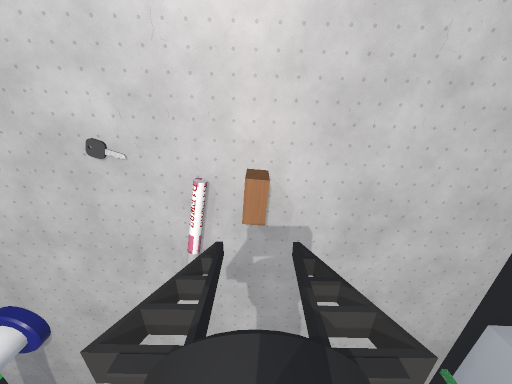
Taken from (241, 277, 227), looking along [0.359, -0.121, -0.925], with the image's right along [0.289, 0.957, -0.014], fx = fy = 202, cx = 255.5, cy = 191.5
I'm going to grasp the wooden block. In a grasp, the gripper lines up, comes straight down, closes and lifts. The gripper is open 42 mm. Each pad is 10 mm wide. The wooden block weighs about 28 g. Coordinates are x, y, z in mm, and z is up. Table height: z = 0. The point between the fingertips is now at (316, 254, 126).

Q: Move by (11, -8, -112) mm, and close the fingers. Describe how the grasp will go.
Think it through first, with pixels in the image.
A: Open fingertips: (236, 194) and (273, 195)
Their height above the table: 14 mm
Way in: clear.
The fingers overlap it by 22 mm from their tips.
Width at the pads: 25 mm
Once gripped, the pads press on it head-on.
Weight: about 28 g
Center of mass: (255, 196), 0 mm horizontally from the middle of where it's gripped
The pads can hold that.
Answer: It's held firmly, and lifts cleanly.
